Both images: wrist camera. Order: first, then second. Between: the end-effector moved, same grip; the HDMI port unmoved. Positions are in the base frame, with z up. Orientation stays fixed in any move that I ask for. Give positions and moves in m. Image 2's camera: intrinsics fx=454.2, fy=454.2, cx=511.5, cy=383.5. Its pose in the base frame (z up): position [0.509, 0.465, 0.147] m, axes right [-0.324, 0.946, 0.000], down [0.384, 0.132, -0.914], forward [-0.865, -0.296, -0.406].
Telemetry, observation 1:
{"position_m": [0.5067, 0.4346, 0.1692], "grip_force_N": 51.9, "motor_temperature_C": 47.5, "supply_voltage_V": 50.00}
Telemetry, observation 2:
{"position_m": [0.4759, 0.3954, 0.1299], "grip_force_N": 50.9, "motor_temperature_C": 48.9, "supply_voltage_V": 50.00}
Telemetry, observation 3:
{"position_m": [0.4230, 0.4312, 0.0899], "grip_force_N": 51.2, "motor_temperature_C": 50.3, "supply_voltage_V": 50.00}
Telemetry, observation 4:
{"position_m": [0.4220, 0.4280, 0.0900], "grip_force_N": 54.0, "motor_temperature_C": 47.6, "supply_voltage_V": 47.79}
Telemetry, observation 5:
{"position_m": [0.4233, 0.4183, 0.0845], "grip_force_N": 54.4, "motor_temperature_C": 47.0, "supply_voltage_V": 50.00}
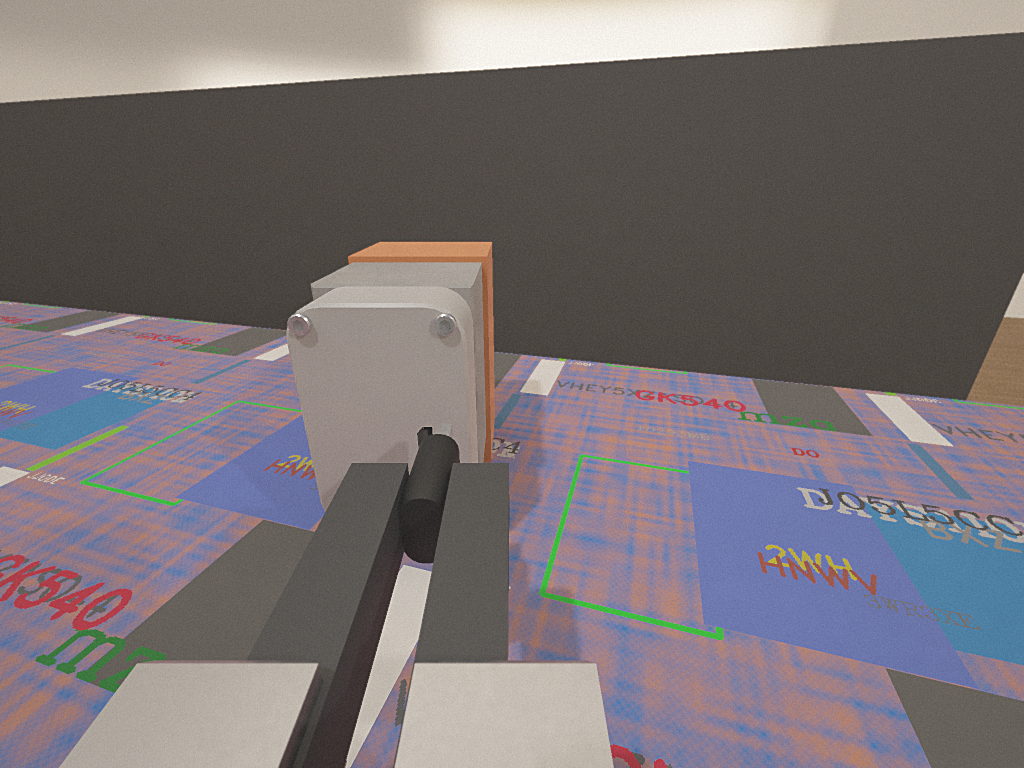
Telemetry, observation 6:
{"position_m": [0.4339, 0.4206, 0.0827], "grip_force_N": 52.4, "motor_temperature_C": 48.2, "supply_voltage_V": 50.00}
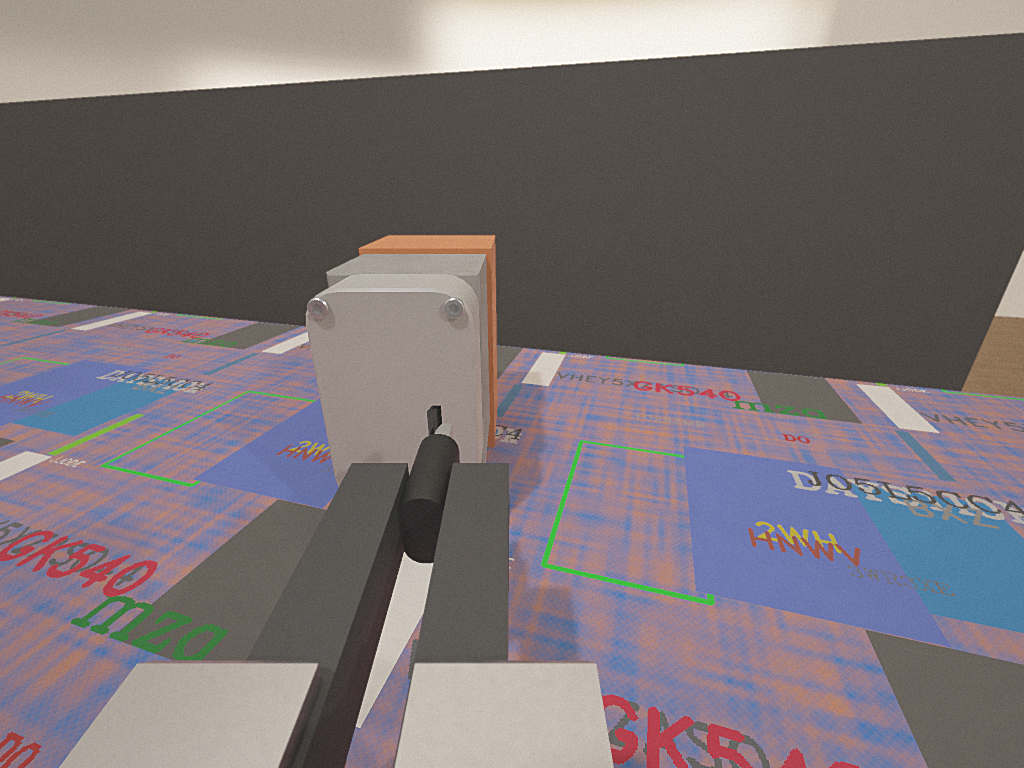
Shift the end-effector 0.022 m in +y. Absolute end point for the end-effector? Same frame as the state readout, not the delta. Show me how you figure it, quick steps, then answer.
Now at [0.4339, 0.4206, 0.0827]
Move by [0.0000, 0.0220, 0.0000]
x: 0.4339 + 0.0000 = 0.4339
y: 0.4206 + 0.0220 = 0.4426
z: 0.0827 + 0.0000 = 0.0827
=> [0.4339, 0.4426, 0.0827]
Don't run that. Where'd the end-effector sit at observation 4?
[0.4220, 0.4280, 0.0900]
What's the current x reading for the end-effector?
0.4339 m
